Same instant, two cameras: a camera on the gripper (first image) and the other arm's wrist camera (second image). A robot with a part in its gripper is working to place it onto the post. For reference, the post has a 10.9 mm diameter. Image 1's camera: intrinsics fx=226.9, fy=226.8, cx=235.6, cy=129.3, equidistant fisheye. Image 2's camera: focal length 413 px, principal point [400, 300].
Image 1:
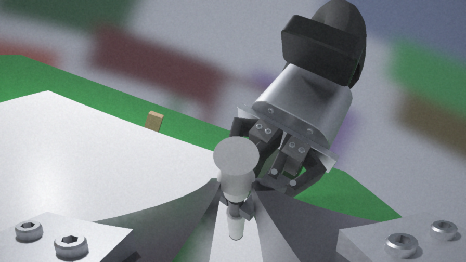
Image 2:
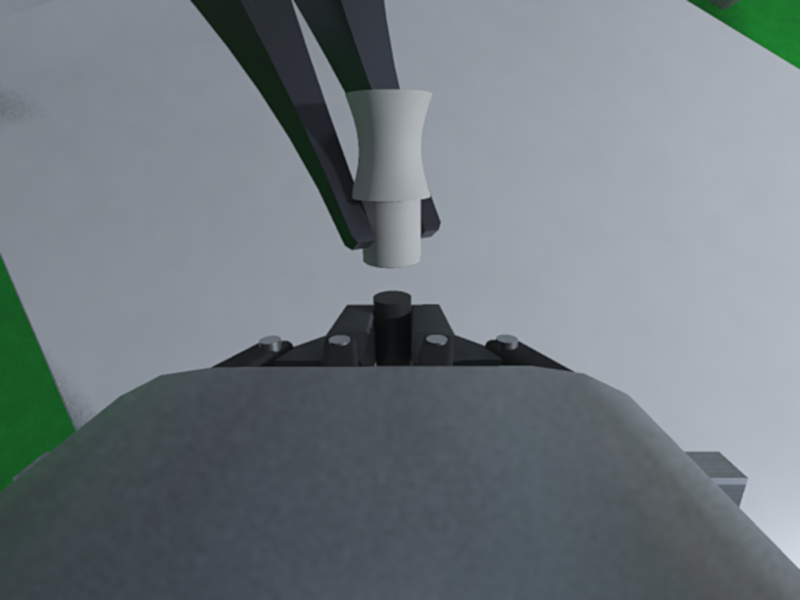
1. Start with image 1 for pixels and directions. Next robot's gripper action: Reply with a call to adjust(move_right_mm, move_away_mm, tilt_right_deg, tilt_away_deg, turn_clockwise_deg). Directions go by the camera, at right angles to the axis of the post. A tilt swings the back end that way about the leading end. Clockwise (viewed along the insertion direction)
adjust(0.0, 0.0, 0, 0, 0)
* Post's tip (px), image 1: [236, 197]
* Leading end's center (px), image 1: [236, 190]
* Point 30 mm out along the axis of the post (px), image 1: [236, 176]
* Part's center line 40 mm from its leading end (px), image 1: [236, 155]
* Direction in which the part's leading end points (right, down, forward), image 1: [0.00, 0.62, 0.78]
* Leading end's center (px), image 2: [391, 260]
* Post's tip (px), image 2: [392, 296]
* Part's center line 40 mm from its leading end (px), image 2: [388, 98]
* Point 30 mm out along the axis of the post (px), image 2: [390, 187]
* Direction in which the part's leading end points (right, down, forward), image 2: [0.01, 0.93, 0.36]
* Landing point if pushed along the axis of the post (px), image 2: [392, 296]
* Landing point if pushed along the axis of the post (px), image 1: [236, 197]
